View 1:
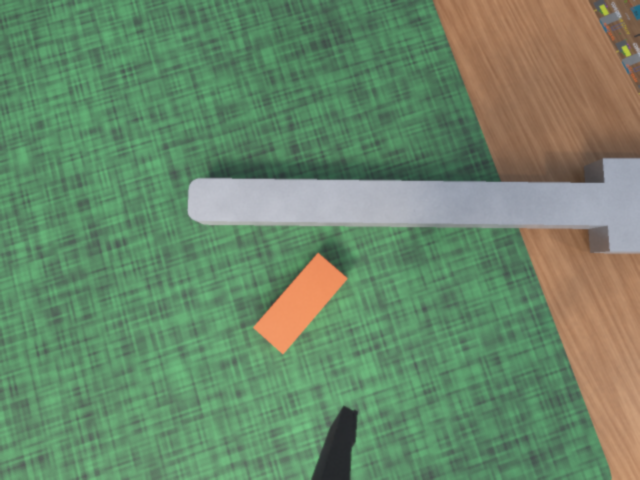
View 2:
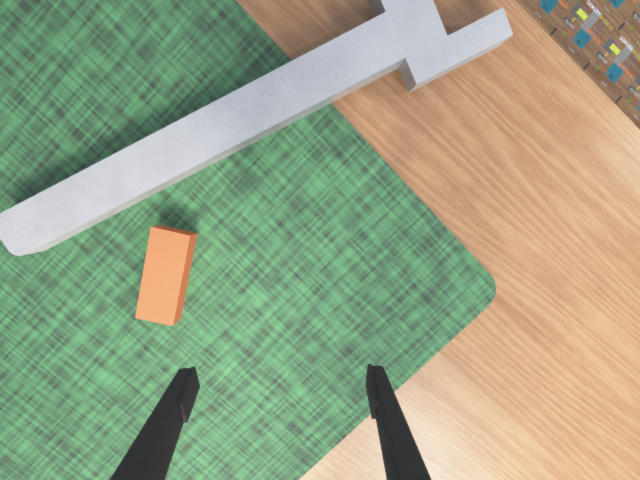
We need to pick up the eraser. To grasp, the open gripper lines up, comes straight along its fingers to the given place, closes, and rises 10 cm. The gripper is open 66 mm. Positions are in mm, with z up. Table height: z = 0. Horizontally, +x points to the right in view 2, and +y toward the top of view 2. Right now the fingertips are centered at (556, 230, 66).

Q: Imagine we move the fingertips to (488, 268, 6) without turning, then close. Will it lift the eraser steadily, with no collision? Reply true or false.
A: true

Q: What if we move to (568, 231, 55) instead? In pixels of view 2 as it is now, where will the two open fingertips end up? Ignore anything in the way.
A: (235, 356) and (388, 354)
